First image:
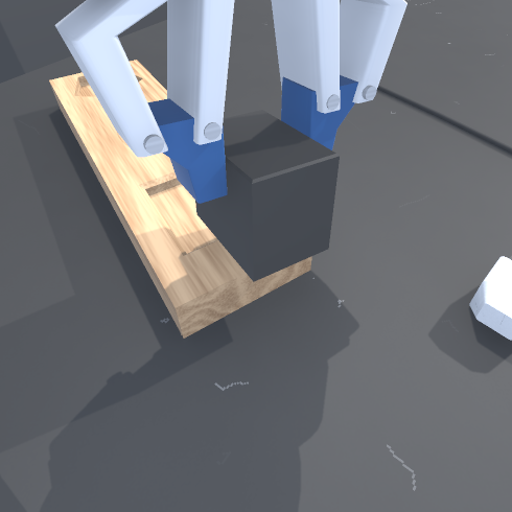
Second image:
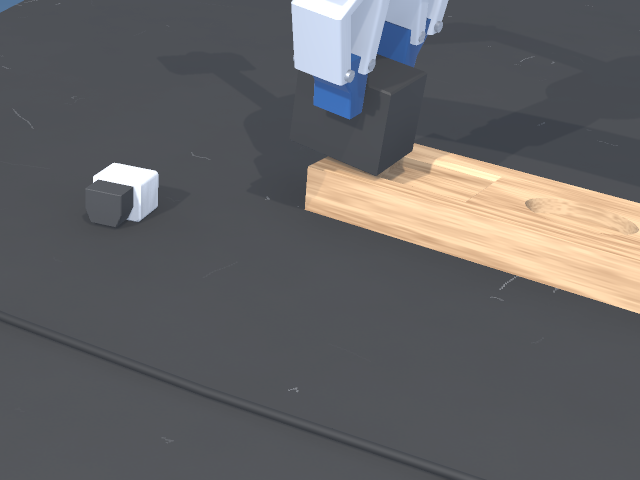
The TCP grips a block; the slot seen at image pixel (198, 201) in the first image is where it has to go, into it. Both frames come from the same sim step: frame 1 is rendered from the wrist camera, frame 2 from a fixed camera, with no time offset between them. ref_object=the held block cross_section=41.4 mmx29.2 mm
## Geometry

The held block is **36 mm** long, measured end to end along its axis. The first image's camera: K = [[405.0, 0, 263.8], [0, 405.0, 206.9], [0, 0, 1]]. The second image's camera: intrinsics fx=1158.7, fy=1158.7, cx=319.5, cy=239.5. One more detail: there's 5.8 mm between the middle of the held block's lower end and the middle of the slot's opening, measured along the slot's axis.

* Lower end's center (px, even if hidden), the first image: x=259, y=232
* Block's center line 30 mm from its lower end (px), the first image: x=258, y=156
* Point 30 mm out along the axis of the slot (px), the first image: x=188, y=138
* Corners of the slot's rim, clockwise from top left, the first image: x=143, y=185, x=208, y=162, x=258, y=217, x=186, y=250
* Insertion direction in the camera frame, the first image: [0.01, 0.73, 0.68]
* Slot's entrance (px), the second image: x=431, y=174
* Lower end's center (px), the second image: x=351, y=146
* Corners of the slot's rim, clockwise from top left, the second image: x=365, y=171, x=401, y=151, x=495, y=176, x=463, y=199
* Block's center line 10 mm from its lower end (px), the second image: x=354, y=124
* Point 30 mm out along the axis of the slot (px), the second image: x=439, y=102
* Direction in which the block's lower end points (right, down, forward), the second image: [-0.13, 0.84, 0.53]
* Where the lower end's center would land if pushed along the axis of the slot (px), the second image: x=349, y=159
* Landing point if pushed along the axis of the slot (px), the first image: x=259, y=243

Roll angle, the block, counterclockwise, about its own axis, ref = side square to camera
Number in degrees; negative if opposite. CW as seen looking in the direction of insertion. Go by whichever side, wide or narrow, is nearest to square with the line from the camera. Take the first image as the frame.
31

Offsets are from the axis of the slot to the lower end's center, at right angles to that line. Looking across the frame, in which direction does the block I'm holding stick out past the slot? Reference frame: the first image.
To the right.

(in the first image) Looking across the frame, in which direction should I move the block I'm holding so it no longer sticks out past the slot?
To the left.

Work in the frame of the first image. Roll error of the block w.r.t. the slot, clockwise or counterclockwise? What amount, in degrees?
0 deg

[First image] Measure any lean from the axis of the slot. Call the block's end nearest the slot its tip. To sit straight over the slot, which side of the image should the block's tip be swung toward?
Right

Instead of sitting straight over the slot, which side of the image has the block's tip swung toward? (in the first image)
Left

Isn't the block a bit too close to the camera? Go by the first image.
Yes

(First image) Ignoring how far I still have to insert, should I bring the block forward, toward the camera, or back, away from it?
I should bring it back.

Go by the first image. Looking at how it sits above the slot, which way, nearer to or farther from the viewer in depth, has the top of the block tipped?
Away from the viewer

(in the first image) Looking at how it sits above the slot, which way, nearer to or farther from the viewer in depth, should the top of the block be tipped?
Toward the viewer
